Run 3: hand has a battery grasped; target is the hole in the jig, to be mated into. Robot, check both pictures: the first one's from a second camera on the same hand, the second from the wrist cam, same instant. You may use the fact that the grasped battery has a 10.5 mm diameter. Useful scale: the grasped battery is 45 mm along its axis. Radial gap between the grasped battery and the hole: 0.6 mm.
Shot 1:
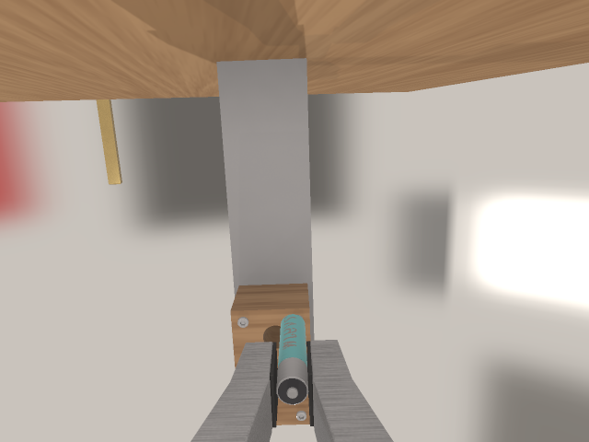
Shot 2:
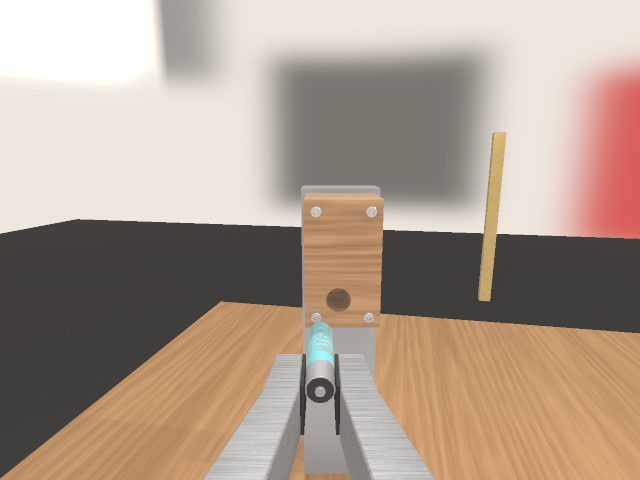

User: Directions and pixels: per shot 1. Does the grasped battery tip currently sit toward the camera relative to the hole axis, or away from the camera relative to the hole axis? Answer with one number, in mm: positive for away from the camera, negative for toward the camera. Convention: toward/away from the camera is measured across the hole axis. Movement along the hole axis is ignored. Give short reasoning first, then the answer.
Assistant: Shot 1: leading end at [292, 324], hole at [275, 337]
Shot 2: leading end at [320, 332], hole at [338, 300]
Let g be the gap along the axis, d the offset away from shot 1's camera, and s the offset to the right in shot 1
s ≈ 7.3 mm
In shot 1 it looks -5.6 mm out along the axis: 0.5 g + 0.87 d - 0.03 s = -5.6
In shot 2 it looks 13.5 mm out along the axis: 0.36 g - 0.91 d - 0.19 s = 13.5
Solving: g = 10.5 mm, d = -12.2 mm
So: -12.2
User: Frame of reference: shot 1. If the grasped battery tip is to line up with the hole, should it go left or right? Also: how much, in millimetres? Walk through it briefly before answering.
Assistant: Leading end at [292, 324], hole at [275, 337]
Gap along the axis ≈ 10.5 mm
Pushed straight in, it lands at [292, 313]
Its miss has a component of 16.0 px right
Scale that way ≈ 2.19 px/mm
Offset = 16.0 / 2.19 = 7.3 mm
So: 7.3 mm left
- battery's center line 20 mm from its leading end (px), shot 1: [292, 350]
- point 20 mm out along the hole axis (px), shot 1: [273, 362]
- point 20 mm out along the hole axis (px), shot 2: [340, 317]
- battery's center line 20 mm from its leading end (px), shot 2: [320, 355]
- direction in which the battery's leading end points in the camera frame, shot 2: [0.00, -0.21, 0.98]
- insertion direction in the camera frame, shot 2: [0.00, -0.21, 0.98]
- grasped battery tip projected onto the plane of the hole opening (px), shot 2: [320, 323]
